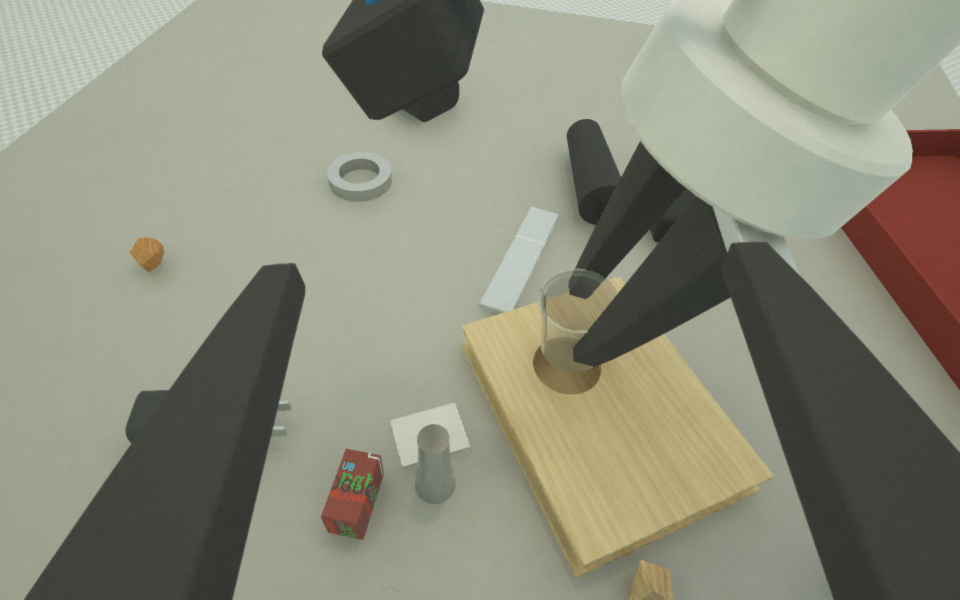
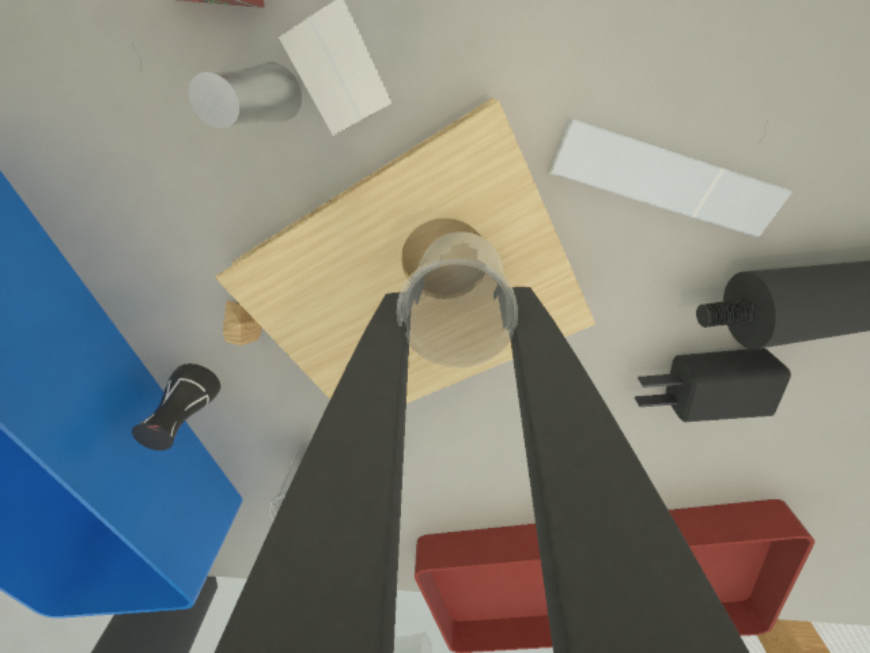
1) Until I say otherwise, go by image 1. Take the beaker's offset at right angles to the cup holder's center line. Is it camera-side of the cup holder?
No.

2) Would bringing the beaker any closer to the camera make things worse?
No

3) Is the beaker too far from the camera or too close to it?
Too far from the camera, by 6.0 mm.

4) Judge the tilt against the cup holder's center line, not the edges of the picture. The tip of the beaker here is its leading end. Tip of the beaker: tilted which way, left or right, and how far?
4° to the right

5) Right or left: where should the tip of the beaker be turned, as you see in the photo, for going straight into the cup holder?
left

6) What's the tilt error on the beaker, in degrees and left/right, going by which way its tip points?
4° right

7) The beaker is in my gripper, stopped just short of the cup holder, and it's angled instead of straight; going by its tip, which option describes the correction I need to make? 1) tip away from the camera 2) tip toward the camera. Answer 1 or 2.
2

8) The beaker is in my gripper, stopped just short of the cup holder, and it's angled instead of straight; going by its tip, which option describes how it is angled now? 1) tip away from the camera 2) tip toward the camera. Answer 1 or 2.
1
